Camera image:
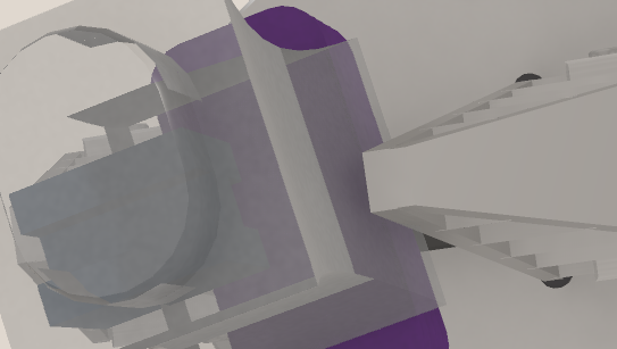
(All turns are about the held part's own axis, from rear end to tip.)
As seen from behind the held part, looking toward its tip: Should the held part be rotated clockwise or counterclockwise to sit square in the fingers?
counterclockwise

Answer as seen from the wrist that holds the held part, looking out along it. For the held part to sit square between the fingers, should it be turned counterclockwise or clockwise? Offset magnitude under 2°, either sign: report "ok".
counterclockwise

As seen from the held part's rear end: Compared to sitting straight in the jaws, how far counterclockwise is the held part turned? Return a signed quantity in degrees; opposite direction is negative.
-12
